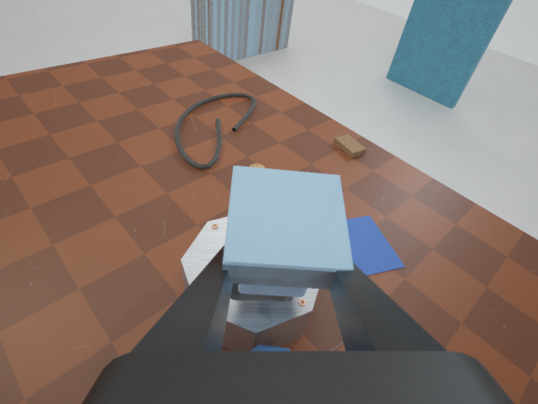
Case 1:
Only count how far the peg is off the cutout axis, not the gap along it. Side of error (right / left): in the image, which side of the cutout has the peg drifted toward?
Right
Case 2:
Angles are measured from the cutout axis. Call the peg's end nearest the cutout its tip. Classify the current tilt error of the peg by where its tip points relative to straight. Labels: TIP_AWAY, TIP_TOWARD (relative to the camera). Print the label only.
TIP_AWAY
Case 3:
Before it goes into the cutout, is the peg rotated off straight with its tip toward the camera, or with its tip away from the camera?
It's rotated with its tip away from the camera.
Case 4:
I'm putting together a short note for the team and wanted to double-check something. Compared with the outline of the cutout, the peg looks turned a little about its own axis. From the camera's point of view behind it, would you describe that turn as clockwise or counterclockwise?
Clockwise
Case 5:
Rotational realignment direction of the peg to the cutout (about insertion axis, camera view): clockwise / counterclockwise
counterclockwise
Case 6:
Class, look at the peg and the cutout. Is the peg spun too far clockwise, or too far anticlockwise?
clockwise
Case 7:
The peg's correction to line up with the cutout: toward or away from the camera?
Away
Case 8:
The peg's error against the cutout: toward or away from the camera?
Toward
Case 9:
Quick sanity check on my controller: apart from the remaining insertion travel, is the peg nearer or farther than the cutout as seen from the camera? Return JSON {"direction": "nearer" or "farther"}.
{"direction": "nearer"}
